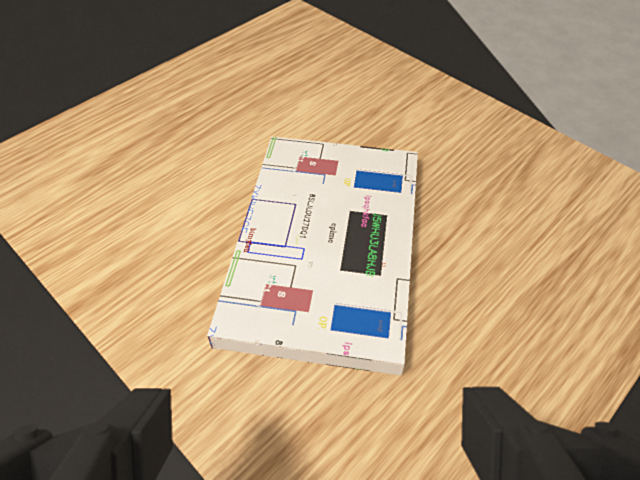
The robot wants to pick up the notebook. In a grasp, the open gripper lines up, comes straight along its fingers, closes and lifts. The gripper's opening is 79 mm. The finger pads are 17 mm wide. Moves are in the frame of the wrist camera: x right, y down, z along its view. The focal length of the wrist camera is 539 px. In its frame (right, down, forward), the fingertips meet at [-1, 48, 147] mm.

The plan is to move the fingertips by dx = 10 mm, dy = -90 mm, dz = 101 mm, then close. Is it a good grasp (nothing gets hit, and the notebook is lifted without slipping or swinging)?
No
